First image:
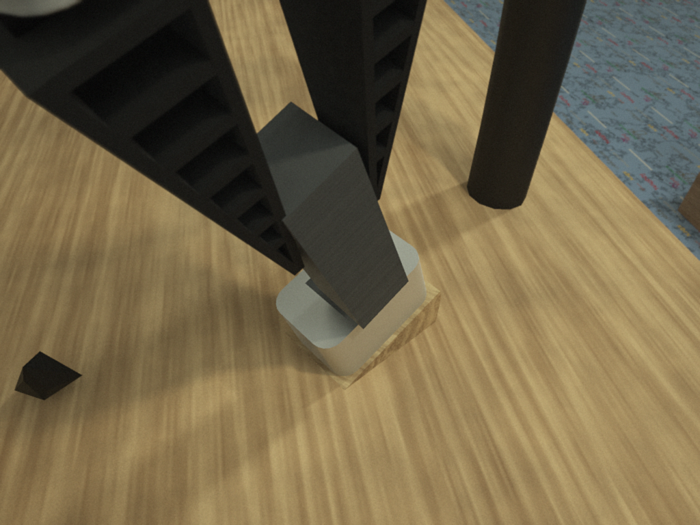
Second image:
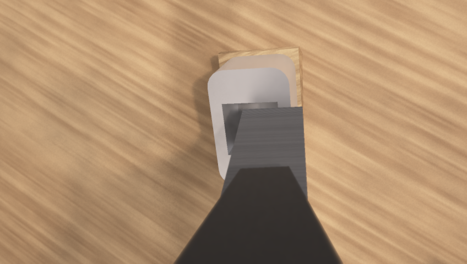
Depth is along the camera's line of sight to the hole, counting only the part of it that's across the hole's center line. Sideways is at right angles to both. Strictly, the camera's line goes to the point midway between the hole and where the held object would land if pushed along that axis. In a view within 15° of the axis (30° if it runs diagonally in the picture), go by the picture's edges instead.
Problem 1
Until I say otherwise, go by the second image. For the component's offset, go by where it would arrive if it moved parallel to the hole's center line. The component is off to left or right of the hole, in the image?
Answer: Right
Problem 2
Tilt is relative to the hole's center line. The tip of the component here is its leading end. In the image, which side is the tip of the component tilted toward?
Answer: Left
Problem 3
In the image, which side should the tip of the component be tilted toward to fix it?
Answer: Right
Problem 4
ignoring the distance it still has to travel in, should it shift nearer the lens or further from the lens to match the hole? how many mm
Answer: further from the lens, 6 mm
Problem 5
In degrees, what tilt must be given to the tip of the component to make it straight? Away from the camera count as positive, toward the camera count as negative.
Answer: +3.4°
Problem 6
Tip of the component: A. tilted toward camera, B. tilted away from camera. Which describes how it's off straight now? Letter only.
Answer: A
